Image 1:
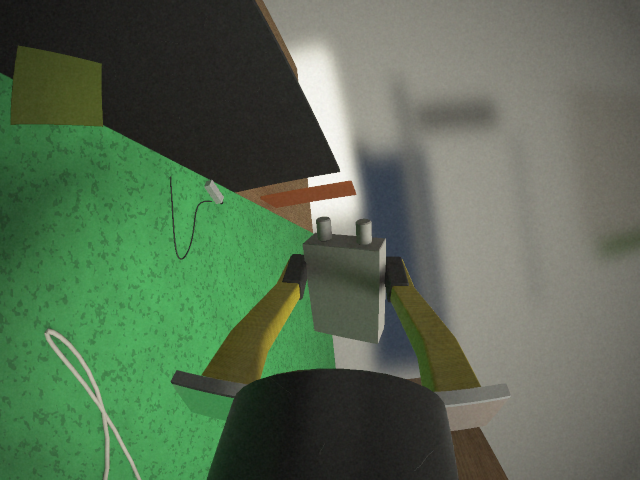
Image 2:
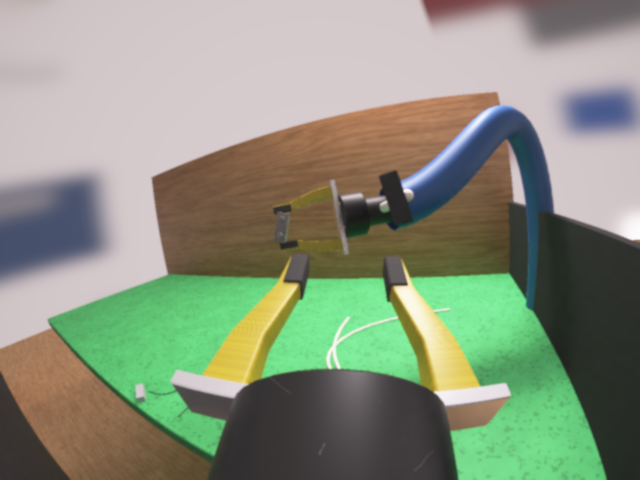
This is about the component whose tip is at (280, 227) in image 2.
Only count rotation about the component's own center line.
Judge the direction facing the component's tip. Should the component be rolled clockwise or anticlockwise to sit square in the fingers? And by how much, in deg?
anticlockwise, 18.8°
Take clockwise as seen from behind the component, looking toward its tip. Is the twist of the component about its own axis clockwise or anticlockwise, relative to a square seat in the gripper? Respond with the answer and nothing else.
anticlockwise
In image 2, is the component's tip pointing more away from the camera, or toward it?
toward
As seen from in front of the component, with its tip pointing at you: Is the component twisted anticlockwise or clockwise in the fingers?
clockwise
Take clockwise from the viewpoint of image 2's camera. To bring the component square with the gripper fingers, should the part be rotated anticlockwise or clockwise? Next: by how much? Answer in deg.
anticlockwise, 18.8°
